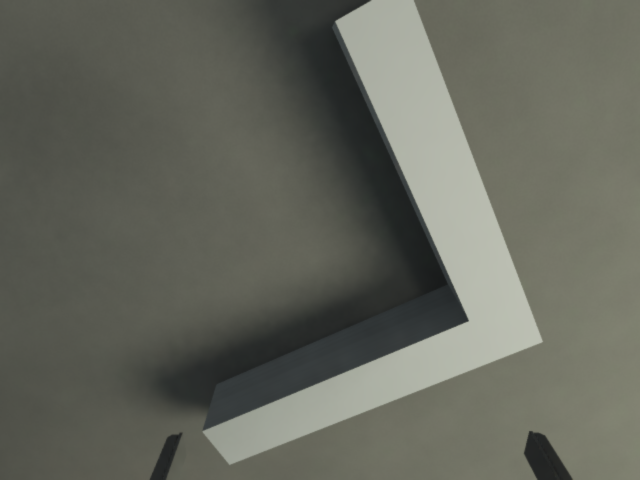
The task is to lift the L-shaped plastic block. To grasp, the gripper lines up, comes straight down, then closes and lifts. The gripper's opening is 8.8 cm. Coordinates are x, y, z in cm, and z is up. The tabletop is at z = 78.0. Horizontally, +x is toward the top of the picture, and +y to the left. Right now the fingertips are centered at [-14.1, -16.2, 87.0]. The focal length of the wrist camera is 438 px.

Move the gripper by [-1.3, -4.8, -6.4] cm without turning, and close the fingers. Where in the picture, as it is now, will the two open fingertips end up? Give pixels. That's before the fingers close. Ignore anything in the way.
[352, 338] and [569, 337]

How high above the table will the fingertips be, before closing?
2.6 cm

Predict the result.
It's held firmly, and lifts cleanly.

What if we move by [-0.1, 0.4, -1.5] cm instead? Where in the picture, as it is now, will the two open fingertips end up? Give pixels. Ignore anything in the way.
[185, 403] and [487, 402]

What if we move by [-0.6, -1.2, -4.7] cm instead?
[256, 348] and [499, 347]

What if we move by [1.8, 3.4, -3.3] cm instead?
[97, 315] and [380, 314]

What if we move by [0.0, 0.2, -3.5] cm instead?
[208, 356] and [473, 355]
